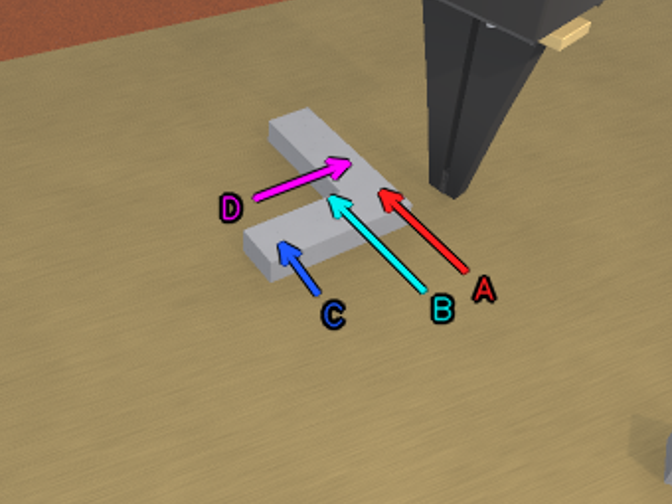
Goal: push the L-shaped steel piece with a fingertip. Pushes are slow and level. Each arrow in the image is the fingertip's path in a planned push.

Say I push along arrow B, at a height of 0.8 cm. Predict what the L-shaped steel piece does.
It slides along with almost no turn.
